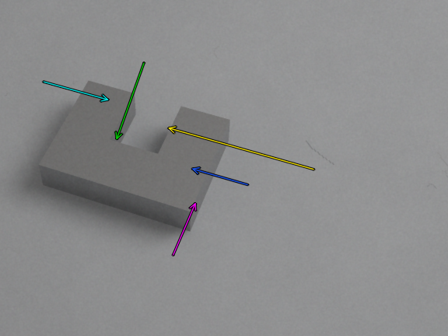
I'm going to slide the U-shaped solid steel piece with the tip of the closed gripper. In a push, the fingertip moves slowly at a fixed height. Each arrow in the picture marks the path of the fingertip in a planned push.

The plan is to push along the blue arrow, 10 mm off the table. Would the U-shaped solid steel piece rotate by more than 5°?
No

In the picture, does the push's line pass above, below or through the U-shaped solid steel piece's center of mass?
Through it

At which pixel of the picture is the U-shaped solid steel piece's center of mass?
(134, 156)

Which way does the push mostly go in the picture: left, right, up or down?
left

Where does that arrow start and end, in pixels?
From (247, 184) to (192, 168)
